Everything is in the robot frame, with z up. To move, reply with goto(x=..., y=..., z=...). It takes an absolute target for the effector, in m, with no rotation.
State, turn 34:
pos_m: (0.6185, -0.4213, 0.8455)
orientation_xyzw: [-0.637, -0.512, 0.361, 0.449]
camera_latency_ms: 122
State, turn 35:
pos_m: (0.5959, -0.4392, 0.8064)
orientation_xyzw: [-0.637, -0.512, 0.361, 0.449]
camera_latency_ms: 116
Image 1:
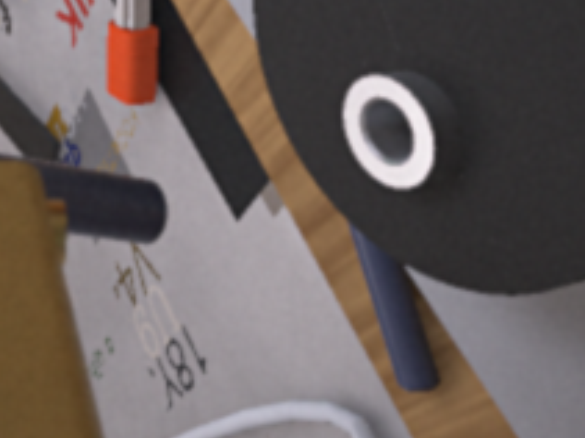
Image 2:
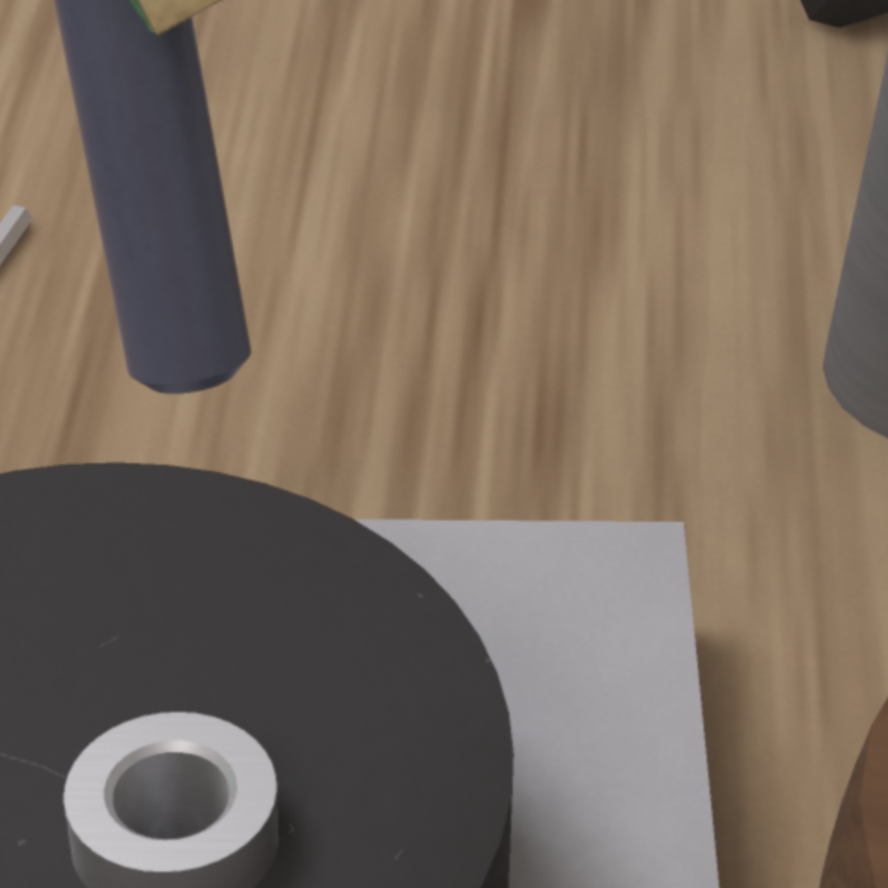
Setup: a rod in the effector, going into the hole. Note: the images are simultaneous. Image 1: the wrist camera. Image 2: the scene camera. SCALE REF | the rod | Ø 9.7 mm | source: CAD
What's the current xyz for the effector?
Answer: (0.5959, -0.4392, 0.8064)
